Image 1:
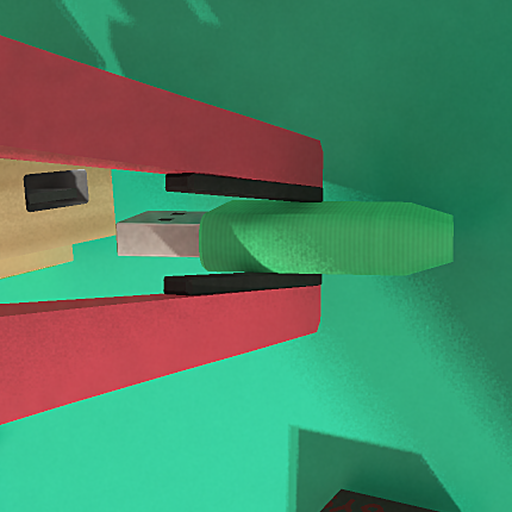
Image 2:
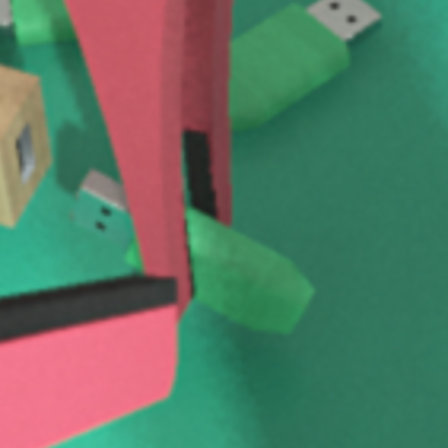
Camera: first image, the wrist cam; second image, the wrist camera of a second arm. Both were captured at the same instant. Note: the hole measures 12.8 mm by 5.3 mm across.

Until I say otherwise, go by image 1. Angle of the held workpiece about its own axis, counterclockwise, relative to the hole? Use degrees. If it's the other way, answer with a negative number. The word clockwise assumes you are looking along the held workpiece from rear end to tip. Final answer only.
1
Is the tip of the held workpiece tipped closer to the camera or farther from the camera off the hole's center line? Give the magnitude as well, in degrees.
16 degrees closer
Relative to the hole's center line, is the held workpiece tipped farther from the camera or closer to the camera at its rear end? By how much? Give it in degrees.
16 degrees farther
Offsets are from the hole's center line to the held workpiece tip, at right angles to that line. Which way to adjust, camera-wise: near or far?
Far.
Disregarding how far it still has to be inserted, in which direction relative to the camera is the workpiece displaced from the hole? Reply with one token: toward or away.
toward
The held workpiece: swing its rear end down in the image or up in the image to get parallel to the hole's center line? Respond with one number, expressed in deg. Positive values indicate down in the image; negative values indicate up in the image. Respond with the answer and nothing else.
-1
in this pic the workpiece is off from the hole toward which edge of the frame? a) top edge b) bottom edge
b
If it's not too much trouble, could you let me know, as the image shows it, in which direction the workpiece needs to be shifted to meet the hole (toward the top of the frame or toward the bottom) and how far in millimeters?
Toward the top of the frame, 6 mm
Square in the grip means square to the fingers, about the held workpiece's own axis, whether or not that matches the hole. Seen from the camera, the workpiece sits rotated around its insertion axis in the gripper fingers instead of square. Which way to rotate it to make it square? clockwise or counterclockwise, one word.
clockwise
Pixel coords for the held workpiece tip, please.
(132, 232)
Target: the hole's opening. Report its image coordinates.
(57, 189)
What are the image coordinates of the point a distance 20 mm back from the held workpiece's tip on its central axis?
(275, 234)
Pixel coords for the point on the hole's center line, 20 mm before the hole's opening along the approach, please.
(174, 188)
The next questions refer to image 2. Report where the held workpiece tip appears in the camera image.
(80, 194)
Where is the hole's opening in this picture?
(25, 153)
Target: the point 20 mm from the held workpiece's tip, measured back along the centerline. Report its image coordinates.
(180, 247)
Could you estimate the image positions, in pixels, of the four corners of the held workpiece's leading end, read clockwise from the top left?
(92, 167), (80, 201), (69, 219), (80, 186)
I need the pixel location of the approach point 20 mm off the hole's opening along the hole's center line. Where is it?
(127, 184)
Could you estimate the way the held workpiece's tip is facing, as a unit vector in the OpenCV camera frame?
[-0.88, -0.47, 0.03]
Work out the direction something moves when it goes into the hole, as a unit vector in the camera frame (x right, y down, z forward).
[-0.94, -0.27, 0.22]
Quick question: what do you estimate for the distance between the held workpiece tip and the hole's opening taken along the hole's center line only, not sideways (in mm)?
14
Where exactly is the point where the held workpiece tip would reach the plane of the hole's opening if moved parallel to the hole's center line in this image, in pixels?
(10, 172)
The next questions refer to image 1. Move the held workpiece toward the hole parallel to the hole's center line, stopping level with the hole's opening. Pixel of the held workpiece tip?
(54, 230)
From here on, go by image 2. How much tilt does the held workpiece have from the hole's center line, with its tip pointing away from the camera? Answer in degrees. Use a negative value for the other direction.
-12
